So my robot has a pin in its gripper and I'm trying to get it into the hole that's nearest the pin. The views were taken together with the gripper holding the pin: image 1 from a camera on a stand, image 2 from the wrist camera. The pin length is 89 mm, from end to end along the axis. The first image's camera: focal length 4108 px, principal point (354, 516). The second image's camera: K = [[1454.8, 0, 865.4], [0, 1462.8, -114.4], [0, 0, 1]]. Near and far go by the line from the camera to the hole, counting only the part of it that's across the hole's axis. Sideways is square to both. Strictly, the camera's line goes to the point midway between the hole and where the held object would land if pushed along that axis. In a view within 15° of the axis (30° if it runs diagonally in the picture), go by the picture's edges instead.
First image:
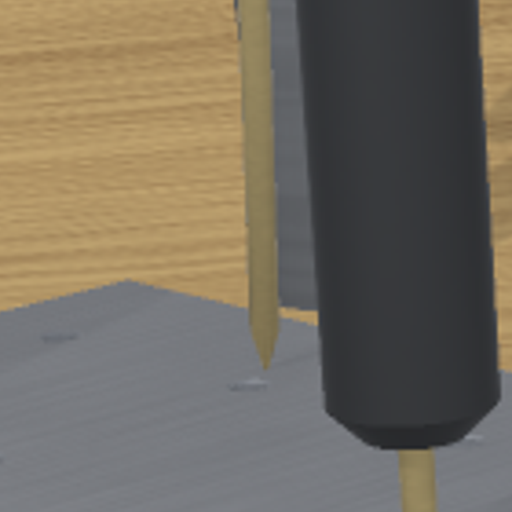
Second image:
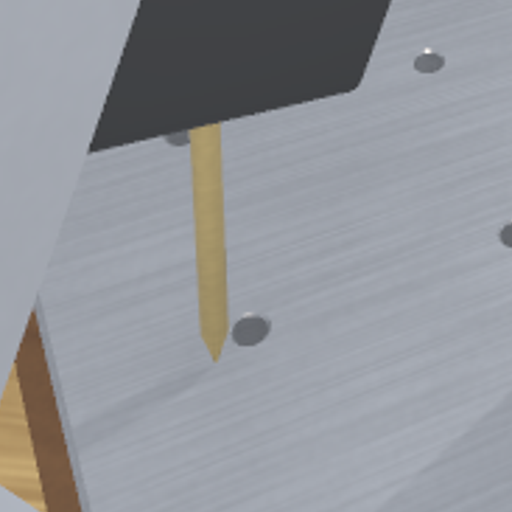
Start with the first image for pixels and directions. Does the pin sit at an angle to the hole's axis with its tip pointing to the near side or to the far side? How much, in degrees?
13° to the far side
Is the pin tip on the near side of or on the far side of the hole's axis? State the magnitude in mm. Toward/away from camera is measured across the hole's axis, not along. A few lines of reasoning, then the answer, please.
The first image: tip at (266, 369), hole at (249, 385)
The second image: tip at (215, 360), hole at (249, 328)
Let g be the gap along the axis, d the offset away from the first image's camera, and s the offset to the right in the first image
s ≈ 1.3 mm
In the first image it looks 1.0 mm out along the axis: 0.97 g + 0.26 d = 1.0
In the second image it looks -1.8 mm out along the axis: 0.58 g - 0.71 d + 0.4 s = -1.8
Solving: g = 0.1 mm, d = 3.4 mm
Final answer: 3.4 mm to the far side
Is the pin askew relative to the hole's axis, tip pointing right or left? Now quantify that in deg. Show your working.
Tip at (266, 369)
20 mm back along its center line: (257, 109)
If it were straight, that would be at (245, 88)
The difference has a component of 10.4 px right
At about 14.66 px/mm, that's 10.4 / 14.66 = 0.7 mm
Its rear end leans asin(0.7 / 20) = 2° that way, so its tip points left
Final answer: 2° left
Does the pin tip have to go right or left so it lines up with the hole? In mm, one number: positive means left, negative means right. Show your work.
Tip at (266, 369), hole at (249, 385)
Gap along the axis ≈ 0.2 mm
Pushed straight in, it lands at (266, 371)
Its miss has a component of 18.0 px right
Scale that way ≈ 14.33 px/mm
Offset = 18.0 / 14.33 = 1.3 mm
Final answer: 1.3
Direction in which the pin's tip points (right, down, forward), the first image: [0.02, 0.86, 0.50]
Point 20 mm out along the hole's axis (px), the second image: (224, 166)
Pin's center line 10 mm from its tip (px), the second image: (211, 260)
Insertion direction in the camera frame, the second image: [-0.17, 0.77, 0.62]
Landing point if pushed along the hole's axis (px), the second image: (216, 362)
